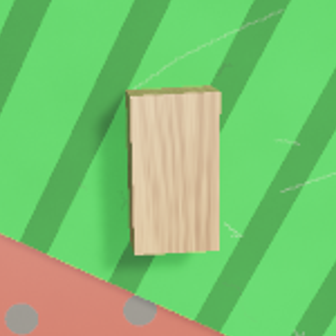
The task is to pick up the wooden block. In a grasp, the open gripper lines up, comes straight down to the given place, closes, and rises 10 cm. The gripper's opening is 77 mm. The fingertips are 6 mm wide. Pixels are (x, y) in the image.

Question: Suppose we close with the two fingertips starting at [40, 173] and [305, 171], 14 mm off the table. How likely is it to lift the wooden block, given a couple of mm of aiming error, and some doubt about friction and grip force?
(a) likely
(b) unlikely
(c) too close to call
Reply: c
